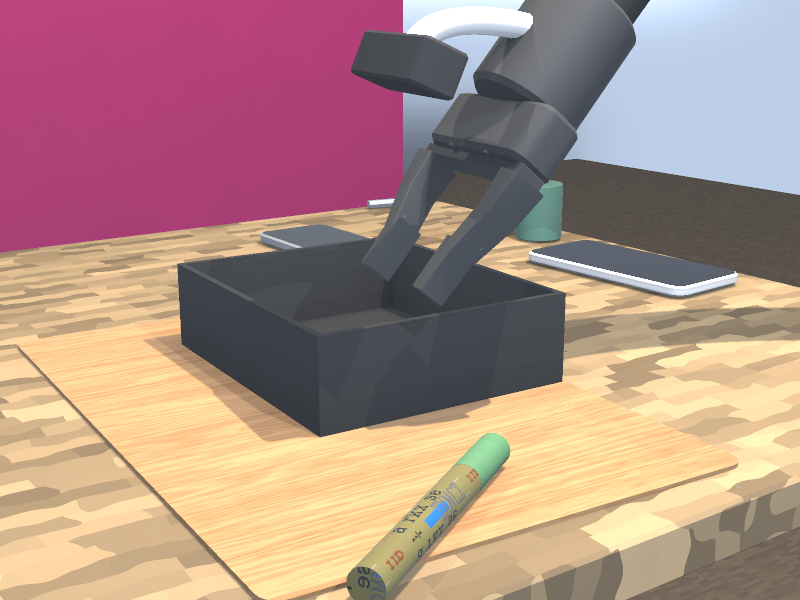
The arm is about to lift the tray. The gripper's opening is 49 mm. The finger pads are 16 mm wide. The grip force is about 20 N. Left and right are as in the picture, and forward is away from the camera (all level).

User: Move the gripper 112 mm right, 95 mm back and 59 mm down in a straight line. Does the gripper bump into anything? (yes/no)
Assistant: yes
